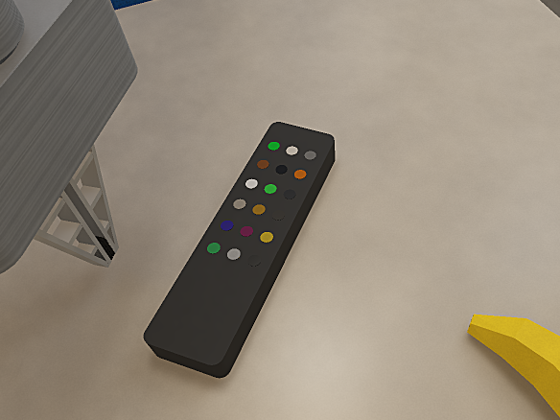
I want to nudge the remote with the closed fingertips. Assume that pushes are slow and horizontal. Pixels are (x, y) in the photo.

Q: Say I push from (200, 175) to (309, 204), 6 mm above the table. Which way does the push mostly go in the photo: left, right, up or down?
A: right

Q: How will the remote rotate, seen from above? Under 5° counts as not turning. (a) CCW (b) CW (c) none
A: b
